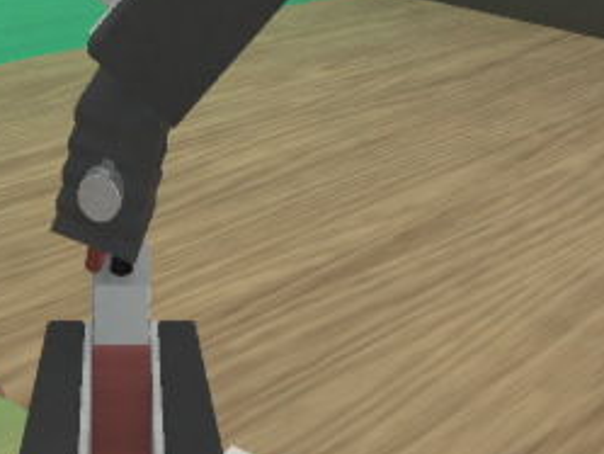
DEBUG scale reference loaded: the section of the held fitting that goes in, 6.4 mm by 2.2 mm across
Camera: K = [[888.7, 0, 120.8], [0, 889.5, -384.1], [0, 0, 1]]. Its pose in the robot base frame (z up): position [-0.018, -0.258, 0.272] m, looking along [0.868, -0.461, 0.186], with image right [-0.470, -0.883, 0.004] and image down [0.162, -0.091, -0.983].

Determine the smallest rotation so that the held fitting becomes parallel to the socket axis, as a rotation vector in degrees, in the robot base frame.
[-5, 15, 0]

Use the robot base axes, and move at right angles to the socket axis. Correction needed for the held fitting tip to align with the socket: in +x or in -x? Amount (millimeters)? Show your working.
Move right ≈ 3.2 mm, along [-0.46, -0.89, 0.00]
Move away from the camera ≈ 0.2 mm, along [0.89, -0.46, -0.04]
x: 3.2 × -0.46 + 0.2 × 0.89 = -1.3 mm
=> -x, 1.3 mm

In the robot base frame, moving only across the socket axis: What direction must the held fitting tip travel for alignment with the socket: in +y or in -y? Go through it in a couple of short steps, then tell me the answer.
Move right ≈ 3.2 mm, along [-0.46, -0.89, 0.00]
Move away from the camera ≈ 0.2 mm, along [0.89, -0.46, -0.04]
y: 3.2 × -0.89 + 0.2 × -0.46 = -2.9 mm
=> -y

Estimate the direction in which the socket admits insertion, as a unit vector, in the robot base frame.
[-0.04, 0.02, -1.00]

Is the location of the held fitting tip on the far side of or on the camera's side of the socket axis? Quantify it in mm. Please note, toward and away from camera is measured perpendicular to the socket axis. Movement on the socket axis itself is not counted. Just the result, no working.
camera's side, 0.2 mm

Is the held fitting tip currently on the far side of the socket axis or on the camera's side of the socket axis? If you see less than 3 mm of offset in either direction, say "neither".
neither

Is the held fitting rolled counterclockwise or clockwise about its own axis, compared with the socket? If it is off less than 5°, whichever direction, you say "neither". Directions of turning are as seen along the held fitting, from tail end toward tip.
clockwise

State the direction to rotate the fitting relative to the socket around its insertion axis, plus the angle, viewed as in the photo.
counterclockwise, 13°

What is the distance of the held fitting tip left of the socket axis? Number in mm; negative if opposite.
+3.2

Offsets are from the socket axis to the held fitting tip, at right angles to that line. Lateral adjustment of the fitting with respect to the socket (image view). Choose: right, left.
Right

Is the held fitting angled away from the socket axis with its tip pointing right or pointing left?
left

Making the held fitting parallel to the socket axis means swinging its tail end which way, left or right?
left

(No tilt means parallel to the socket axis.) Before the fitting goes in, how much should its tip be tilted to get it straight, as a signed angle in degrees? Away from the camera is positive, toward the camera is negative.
-11°

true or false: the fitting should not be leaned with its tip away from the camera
true
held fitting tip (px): (96, 257)
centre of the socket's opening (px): (121, 262)
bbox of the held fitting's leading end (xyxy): [84, 242, 109, 273]
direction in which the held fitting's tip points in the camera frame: [-0.20, 0.98, -0.05]
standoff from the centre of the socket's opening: 0.6 mm
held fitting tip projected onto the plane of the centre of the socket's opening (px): (96, 263)
